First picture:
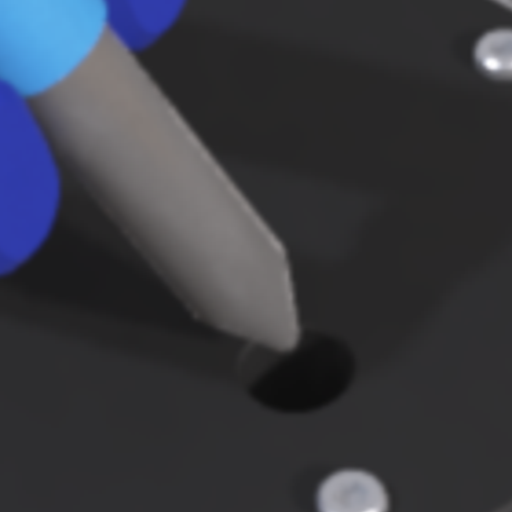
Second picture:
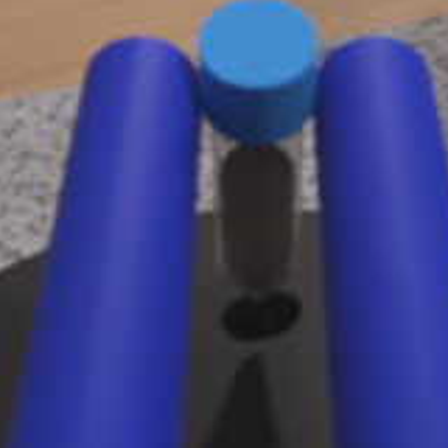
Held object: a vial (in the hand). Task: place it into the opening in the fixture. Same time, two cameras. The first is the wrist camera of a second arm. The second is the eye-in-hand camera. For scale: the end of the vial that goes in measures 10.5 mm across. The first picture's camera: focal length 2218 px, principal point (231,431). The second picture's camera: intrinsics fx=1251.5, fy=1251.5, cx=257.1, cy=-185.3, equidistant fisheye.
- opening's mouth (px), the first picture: (296,367)
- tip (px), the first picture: (286,340)
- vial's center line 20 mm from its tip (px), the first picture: (180,210)
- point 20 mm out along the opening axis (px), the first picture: (287,224)
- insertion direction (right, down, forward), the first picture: [0.06, 0.64, 0.77]
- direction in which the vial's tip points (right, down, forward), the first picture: [0.50, 0.57, 0.65]
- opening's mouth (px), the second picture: (260,314)
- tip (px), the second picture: (257,292)
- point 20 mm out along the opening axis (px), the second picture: (229,196)
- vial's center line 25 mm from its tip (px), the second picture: (257,190)
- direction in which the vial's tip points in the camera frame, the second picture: [0.00, 0.79, 0.62]
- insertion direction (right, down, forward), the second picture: [0.20, 0.95, 0.24]
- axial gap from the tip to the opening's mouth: 4.2 mm
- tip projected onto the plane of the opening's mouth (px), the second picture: (263,316)
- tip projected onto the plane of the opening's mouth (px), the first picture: (288,369)
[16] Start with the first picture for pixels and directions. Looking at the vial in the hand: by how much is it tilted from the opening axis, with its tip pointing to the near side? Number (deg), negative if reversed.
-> 2.4
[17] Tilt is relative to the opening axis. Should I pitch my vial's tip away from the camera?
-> Yes.
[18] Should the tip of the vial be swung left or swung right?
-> It should be swung left.
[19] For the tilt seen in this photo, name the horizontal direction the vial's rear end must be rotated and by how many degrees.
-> Right, 26.5°
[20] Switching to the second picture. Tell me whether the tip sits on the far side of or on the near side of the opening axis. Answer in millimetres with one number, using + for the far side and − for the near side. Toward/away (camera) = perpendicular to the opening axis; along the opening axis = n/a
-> -0.7
